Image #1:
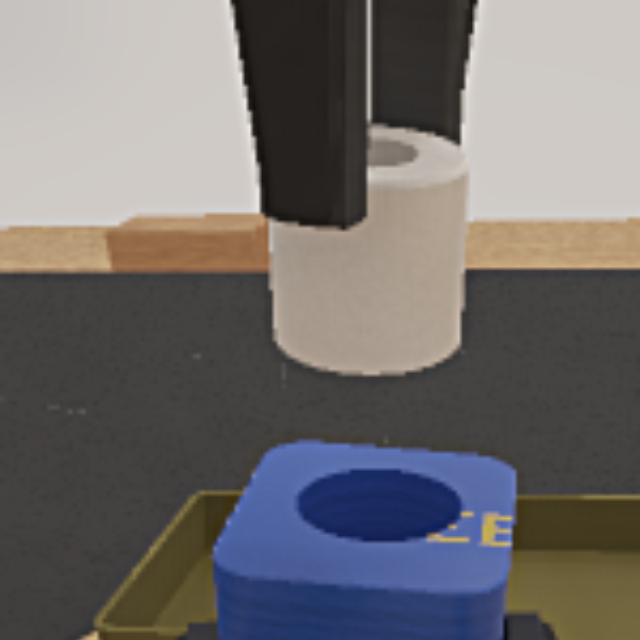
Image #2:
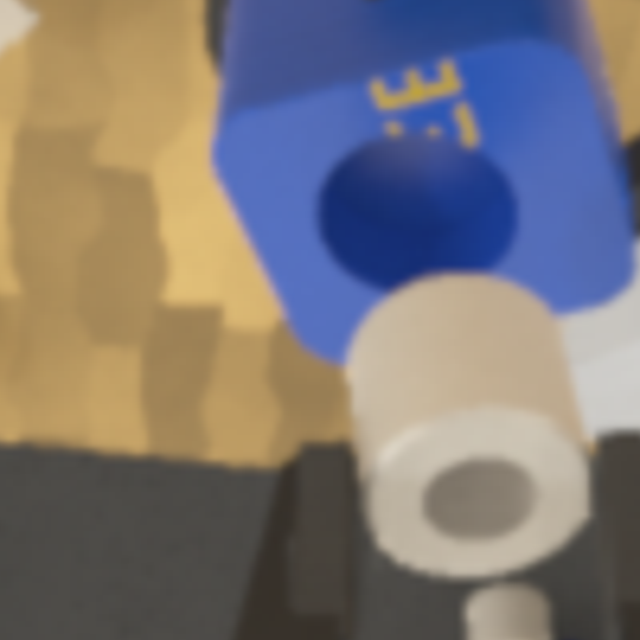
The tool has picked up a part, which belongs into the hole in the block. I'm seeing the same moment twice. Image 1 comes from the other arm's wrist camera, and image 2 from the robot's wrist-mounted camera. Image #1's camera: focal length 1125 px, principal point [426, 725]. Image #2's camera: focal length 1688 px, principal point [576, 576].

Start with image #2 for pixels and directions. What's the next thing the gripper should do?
Swing the part's rear end 5° left, pivoting on its leading end. Shift the part 3.8 mm left. Then push it straight in.
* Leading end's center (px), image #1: [367, 334]
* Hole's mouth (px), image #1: [379, 503]
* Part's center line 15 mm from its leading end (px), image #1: [368, 195]
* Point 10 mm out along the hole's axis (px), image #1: [381, 428]
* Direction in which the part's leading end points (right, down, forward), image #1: [-0.04, 0.75, 0.67]
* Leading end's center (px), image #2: [457, 362]
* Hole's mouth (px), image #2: [417, 218]
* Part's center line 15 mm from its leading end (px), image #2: [475, 468]
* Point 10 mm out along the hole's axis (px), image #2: [418, 278]
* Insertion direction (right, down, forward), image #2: [-0.07, -0.76, 0.65]
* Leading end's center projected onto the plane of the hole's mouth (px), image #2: [453, 219]
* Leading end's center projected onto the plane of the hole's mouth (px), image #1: [365, 514]
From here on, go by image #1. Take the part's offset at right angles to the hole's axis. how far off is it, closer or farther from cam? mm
closer, 3.4 mm
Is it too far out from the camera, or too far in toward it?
Too far in toward the camera, 3.4 mm.
